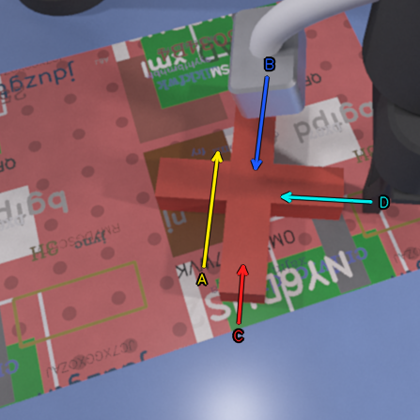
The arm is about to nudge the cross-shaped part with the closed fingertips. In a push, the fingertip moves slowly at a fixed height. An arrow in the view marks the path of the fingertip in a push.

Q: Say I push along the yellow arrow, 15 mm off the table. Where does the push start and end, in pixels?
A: From [203, 266] to [217, 153]

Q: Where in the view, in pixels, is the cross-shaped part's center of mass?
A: [250, 189]

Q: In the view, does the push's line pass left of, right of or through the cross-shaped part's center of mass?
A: Left of it

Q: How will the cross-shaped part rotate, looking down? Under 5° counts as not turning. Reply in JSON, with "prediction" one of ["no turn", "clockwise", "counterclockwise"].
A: {"prediction": "clockwise"}
